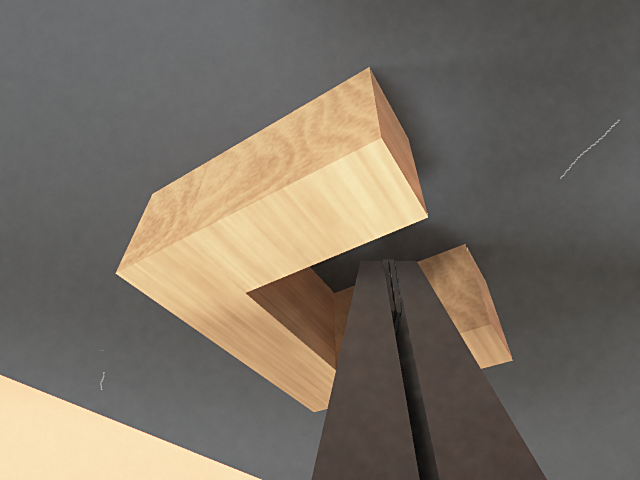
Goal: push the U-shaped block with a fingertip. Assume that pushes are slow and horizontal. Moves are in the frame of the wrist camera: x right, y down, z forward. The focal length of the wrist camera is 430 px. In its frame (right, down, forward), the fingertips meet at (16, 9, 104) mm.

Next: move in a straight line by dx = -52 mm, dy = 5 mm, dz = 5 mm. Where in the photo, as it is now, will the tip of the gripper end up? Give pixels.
(179, 293)

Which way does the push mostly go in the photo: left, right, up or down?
left

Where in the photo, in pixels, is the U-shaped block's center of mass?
(318, 285)

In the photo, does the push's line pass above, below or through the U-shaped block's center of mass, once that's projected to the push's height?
Above it

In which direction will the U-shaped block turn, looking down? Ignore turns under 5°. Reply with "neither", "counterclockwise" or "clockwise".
counterclockwise

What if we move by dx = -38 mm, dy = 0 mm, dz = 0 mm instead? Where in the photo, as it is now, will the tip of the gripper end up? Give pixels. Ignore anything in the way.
(226, 276)

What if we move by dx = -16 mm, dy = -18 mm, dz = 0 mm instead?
(320, 203)
